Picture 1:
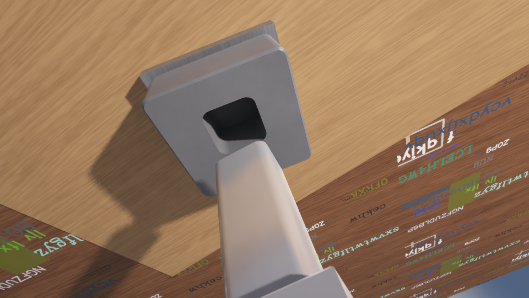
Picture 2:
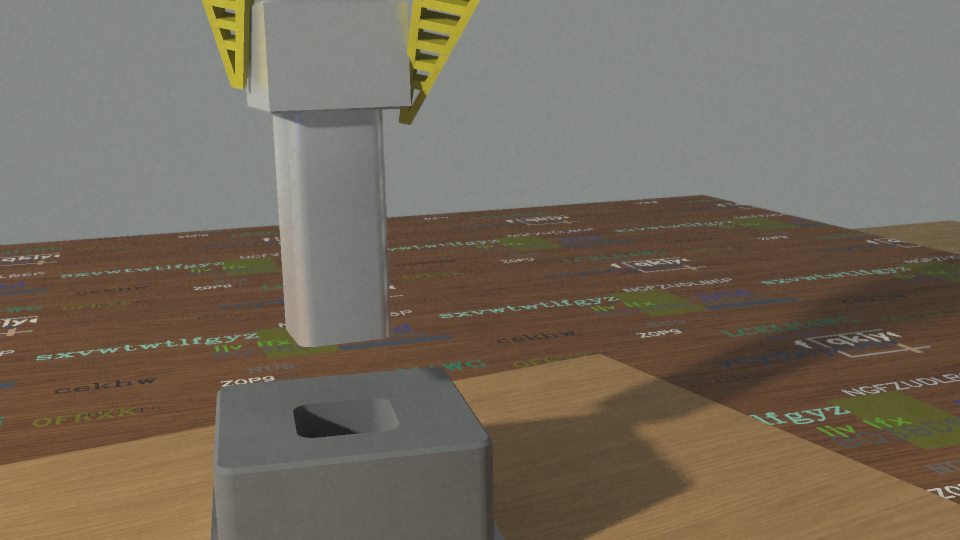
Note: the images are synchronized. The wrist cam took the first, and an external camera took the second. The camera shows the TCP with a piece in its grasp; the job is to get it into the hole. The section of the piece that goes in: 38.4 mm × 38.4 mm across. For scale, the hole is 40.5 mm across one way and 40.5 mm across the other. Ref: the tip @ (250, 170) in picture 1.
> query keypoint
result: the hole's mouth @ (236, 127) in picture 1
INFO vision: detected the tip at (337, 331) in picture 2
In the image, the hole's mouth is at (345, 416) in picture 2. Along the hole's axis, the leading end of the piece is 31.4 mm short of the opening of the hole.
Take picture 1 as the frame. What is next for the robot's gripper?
Roll the piece 7.9° clockwise, as seen from its rear end. Shift the piece 2.7 mm left and 17.1 mm toward the camera. Then push it straight in.
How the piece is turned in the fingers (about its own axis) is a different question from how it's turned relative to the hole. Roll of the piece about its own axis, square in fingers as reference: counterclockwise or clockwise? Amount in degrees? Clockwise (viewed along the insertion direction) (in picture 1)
25.8° counterclockwise
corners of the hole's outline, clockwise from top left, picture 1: (198, 115), (252, 94), (268, 138), (221, 156)
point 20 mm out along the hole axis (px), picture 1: (239, 141)
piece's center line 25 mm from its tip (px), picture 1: (256, 196)
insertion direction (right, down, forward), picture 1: [-0.20, -0.57, 0.80]
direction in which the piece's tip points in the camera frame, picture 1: [-0.20, -0.57, 0.80]
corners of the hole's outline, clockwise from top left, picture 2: (292, 405), (387, 396), (402, 429), (297, 439)
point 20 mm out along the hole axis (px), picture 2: (342, 369)
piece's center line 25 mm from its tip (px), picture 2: (334, 272)
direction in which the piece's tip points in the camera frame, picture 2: [0.02, 0.98, 0.21]
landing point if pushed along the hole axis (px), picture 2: (341, 403)
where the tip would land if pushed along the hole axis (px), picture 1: (243, 144)
